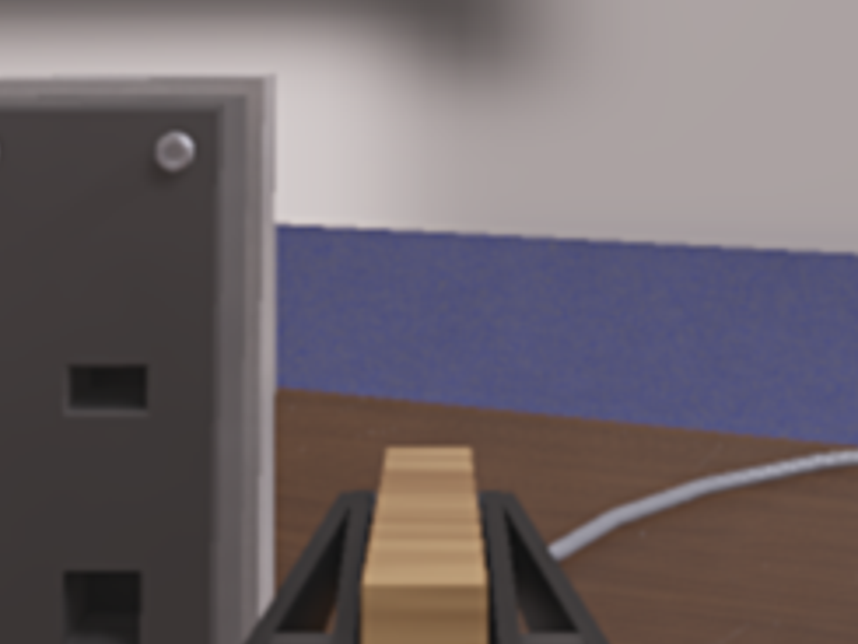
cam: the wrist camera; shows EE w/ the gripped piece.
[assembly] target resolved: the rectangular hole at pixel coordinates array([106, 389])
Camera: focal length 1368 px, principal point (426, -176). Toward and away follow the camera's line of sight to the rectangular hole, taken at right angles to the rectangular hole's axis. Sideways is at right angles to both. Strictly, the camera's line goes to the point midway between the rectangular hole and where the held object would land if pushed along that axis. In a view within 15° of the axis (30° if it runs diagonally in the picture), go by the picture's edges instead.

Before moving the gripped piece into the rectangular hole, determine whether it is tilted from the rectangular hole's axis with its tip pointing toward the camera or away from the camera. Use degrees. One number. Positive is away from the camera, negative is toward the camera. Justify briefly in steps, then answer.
If it were straight, the gripped piece would be seen about 17° from end-on
It's seen about 11° from end-on
Its rear end leans 17 - 11 = 6° toward the camera, so its tip points away from the camera
Final answer: 6
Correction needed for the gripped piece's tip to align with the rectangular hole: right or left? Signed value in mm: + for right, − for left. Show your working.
Tip at (428, 469), rectangular hole at (106, 389)
Gap along the axis ≈ 16.5 mm
Pushed straight in, it lands at (428, 422)
Its miss has a component of 309.6 px right
Scale that way ≈ 8.83 px/mm
Offset = 309.6 / 8.83 = 35.1 mm
Final answer: -35.1
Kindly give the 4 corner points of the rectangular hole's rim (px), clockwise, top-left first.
(68, 367), (146, 367), (146, 411), (66, 411)
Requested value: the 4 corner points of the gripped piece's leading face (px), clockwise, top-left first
(387, 447), (469, 447), (470, 491), (387, 491)
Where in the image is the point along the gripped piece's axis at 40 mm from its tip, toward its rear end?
(425, 584)
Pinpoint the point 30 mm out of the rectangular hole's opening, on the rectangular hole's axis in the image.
(31, 476)
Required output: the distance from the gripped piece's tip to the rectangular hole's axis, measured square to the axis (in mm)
36.7 mm
